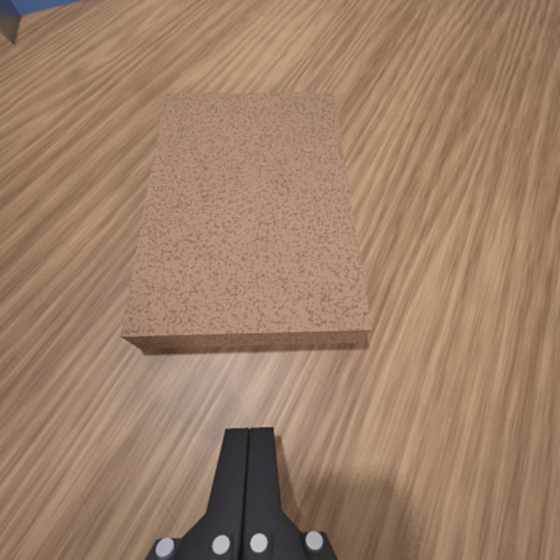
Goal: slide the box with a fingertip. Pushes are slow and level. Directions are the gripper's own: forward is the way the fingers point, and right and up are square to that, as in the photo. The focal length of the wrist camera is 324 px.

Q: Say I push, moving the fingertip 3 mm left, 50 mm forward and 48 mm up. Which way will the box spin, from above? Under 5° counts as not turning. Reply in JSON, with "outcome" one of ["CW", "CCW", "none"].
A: {"outcome": "none"}

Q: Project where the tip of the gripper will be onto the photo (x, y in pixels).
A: (246, 290)
